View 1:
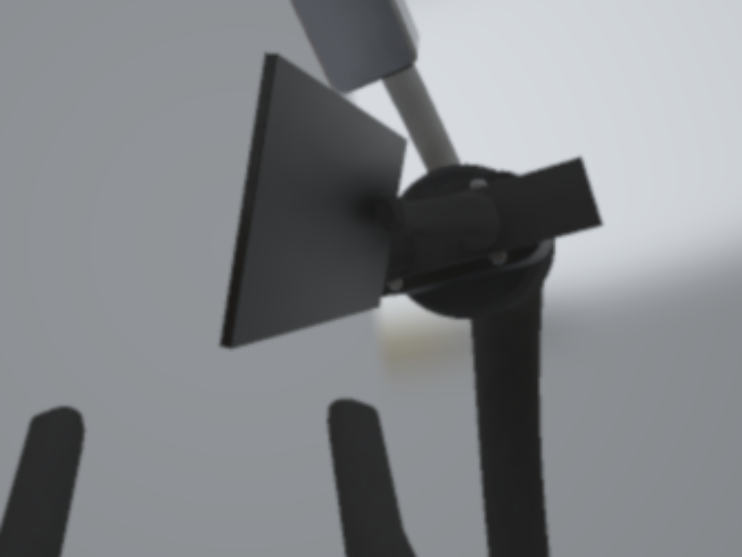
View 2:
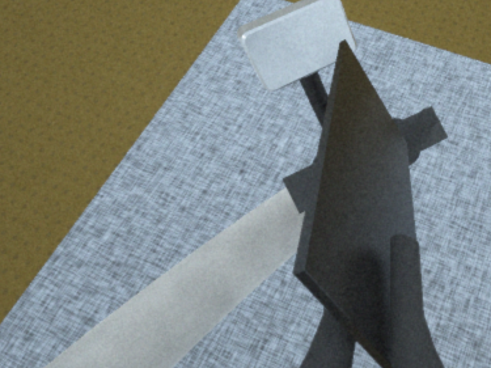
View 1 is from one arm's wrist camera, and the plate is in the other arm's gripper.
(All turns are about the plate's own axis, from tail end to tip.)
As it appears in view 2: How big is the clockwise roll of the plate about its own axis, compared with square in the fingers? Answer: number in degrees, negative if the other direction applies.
-25.1
